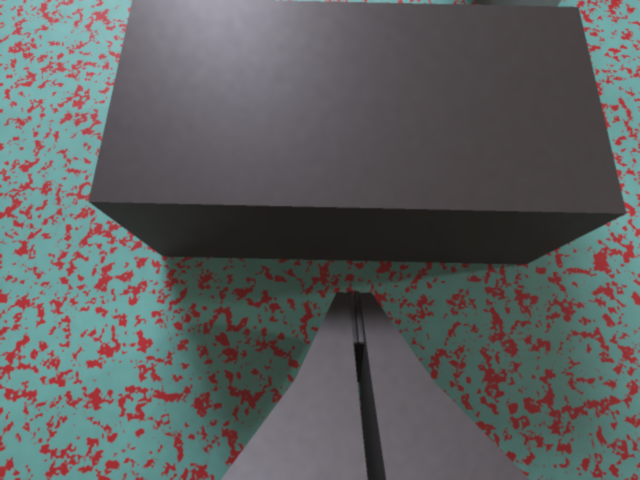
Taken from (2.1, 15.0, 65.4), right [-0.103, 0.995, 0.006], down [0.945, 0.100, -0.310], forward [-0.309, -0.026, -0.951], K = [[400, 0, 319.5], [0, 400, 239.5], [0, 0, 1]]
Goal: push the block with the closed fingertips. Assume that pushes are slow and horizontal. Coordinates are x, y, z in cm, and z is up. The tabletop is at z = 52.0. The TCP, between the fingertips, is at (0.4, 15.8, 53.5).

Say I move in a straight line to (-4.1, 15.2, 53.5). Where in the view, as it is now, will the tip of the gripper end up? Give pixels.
(344, 172)

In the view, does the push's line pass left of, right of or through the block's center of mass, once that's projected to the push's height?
Through it

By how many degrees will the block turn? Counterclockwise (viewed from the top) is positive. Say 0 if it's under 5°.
0
